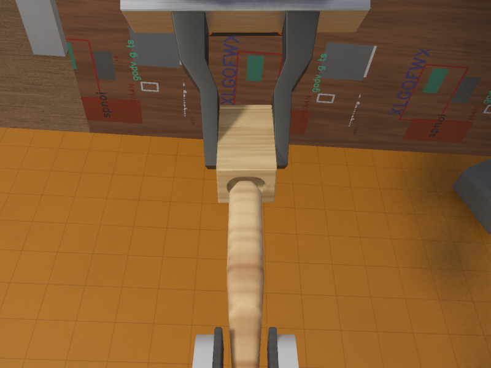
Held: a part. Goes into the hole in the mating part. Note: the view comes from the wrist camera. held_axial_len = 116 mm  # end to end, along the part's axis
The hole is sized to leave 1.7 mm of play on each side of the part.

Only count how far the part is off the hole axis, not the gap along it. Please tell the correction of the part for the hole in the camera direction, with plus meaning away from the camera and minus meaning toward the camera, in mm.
+4.3 mm

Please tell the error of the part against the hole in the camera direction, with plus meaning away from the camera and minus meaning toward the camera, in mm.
-4.3 mm

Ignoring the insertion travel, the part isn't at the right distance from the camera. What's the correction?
Move it farther from the camera.
